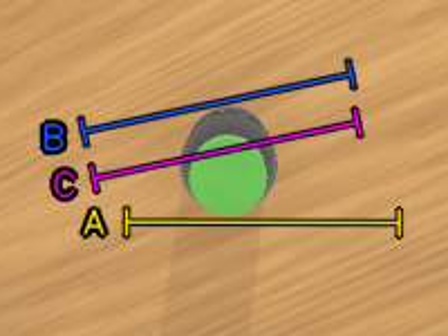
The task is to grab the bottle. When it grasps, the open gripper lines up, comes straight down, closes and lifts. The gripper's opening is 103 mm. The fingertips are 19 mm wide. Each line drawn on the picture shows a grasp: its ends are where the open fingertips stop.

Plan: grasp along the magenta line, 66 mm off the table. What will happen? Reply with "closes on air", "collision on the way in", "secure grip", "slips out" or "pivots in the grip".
secure grip
